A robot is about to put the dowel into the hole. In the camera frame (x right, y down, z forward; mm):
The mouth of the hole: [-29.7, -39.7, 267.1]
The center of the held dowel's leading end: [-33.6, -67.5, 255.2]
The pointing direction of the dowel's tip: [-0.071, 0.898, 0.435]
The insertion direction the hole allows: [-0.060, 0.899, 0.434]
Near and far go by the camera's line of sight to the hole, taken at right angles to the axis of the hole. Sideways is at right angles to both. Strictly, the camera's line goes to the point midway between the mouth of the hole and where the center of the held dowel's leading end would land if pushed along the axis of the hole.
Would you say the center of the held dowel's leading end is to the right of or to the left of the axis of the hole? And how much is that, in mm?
left, 6 mm

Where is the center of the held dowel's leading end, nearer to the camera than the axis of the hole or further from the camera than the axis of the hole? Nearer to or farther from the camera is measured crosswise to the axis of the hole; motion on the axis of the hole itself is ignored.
further

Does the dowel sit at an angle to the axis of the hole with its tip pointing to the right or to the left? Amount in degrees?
left, 1°

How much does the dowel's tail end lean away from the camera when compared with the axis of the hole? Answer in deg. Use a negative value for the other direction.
0
